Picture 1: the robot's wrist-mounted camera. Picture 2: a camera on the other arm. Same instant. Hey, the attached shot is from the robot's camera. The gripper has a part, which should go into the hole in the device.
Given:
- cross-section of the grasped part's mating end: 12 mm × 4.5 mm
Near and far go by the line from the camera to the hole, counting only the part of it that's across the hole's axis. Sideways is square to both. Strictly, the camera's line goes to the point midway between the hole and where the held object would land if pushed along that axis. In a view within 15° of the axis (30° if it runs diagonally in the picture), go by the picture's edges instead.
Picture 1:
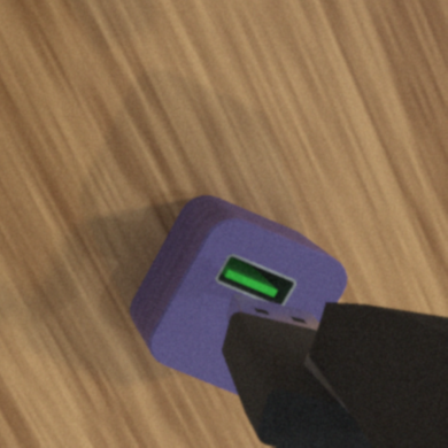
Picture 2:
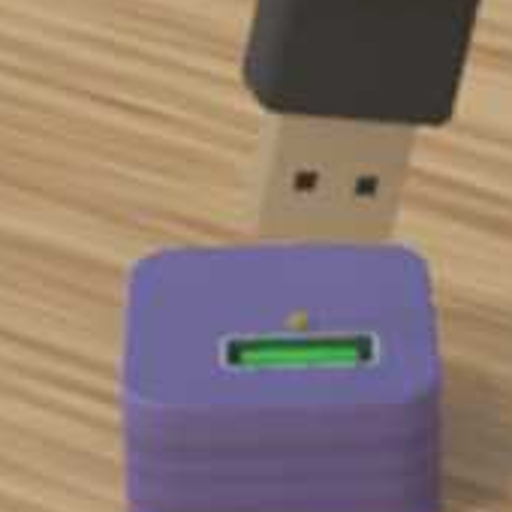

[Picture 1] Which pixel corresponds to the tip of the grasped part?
(267, 314)
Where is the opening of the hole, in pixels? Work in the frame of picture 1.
(255, 281)
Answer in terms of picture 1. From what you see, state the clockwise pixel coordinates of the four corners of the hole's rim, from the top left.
(230, 255), (294, 282), (280, 306), (216, 279)
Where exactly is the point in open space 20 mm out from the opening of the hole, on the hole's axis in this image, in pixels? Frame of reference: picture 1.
(314, 339)
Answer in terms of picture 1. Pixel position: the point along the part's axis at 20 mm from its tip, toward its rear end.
(301, 372)
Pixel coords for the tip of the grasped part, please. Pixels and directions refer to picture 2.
(314, 233)
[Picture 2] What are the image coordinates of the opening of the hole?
(299, 350)
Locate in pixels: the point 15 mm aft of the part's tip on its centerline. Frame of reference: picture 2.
(352, 69)
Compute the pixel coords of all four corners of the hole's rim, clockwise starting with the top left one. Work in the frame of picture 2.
(226, 339), (372, 334), (374, 362), (225, 366)
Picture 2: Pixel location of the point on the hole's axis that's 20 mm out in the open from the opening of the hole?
(293, 133)
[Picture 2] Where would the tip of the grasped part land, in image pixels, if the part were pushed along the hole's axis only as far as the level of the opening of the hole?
(317, 339)
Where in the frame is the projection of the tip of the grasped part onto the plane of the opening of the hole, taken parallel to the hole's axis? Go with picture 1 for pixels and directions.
(242, 287)
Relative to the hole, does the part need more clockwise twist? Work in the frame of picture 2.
Yes.
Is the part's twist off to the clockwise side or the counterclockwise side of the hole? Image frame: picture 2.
counterclockwise
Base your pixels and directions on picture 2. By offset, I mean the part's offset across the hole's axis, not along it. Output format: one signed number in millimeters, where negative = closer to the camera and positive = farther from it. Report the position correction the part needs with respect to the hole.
-2
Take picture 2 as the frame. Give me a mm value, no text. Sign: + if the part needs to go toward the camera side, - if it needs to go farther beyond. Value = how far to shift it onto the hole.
2
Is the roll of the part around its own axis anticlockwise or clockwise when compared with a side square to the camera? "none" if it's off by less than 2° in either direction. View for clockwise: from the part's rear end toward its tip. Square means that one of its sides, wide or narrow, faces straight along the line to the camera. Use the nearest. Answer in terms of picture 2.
Anticlockwise
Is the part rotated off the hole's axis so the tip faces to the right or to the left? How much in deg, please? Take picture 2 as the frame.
13° left
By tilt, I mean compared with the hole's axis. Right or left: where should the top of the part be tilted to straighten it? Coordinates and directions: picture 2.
left
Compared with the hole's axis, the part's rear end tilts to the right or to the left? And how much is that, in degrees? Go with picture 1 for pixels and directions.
6° left
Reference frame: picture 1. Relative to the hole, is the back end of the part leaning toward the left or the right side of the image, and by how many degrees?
Toward the left side, 6 degrees
